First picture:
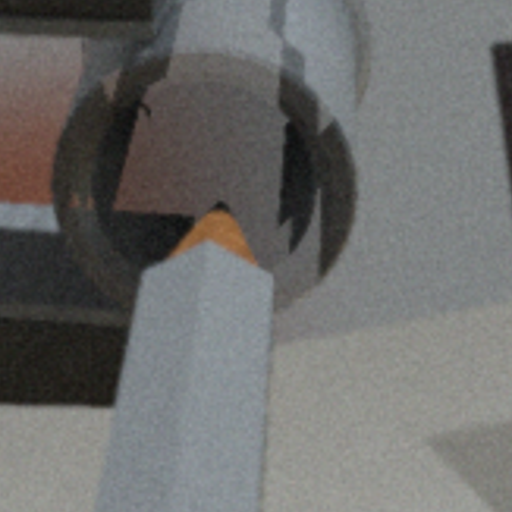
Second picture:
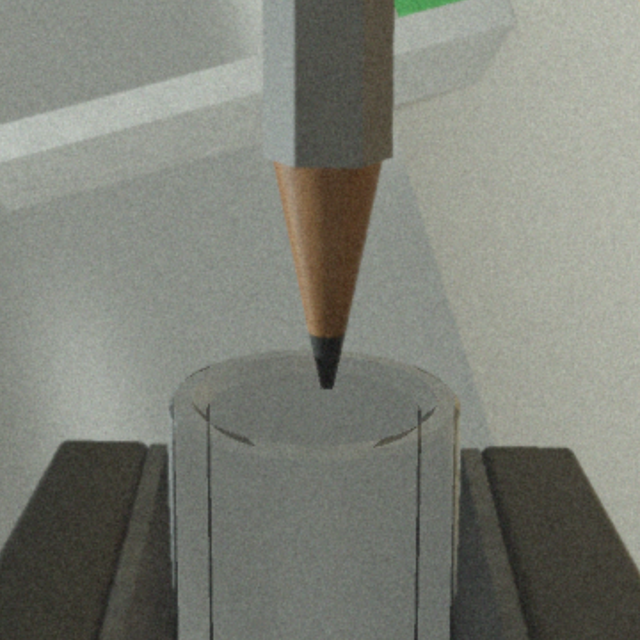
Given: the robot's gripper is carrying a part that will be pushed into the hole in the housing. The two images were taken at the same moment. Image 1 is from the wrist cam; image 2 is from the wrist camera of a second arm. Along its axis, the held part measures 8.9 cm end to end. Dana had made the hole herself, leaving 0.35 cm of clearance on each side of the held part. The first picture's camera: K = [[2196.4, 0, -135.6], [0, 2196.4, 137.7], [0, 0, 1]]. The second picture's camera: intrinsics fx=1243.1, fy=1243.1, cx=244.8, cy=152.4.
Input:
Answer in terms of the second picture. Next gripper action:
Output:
It's lined up and straight, so guide it straight in.
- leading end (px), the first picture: (221, 207)
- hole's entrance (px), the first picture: (201, 192)
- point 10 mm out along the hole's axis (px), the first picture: (193, 243)
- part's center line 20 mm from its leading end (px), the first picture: (207, 316)
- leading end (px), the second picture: (327, 387)
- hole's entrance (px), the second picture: (313, 395)
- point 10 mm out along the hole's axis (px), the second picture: (313, 273)
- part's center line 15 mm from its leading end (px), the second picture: (327, 204)
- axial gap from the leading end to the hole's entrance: 0.2 mm
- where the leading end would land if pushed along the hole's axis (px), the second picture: (327, 389)
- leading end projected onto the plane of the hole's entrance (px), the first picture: (221, 206)
